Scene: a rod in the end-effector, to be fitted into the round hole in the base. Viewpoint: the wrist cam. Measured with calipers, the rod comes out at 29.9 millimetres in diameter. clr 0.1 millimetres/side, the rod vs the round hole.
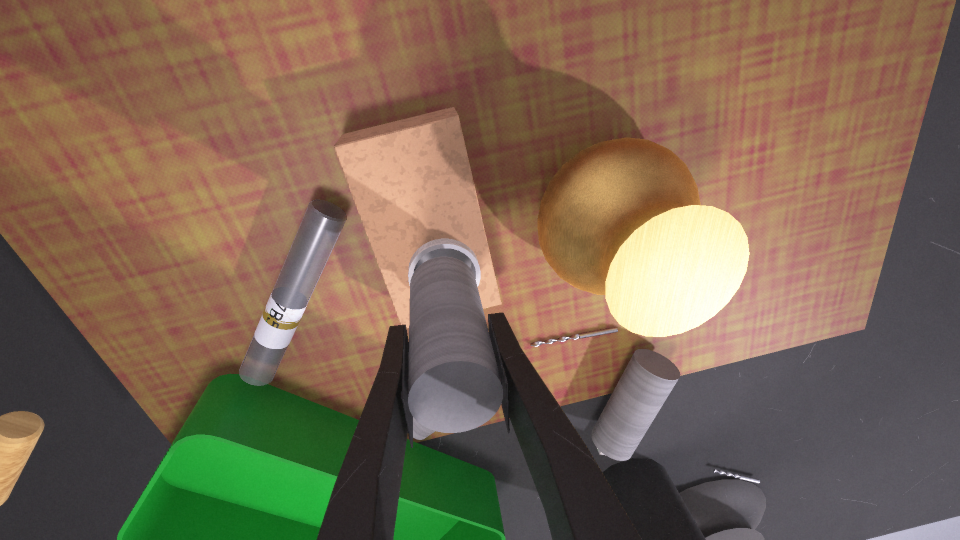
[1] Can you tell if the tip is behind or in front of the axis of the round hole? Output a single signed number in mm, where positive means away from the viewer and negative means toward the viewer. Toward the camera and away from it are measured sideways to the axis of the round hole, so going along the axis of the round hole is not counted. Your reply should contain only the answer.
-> -1.4
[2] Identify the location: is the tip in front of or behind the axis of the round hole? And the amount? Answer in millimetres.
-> 1.4 mm in front
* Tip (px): (443, 286)
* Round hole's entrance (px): (444, 276)
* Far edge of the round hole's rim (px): (447, 303)
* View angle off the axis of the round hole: 29°
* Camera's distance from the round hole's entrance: 21.2 cm
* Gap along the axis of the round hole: 11.0 mm
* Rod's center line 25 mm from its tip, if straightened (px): (446, 316)
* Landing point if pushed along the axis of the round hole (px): (442, 274)
